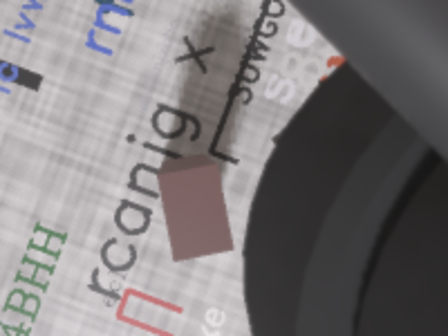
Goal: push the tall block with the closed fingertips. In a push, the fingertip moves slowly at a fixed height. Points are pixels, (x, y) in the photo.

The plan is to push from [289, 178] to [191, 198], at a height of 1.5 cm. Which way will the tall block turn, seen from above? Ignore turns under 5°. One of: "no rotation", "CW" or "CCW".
CW
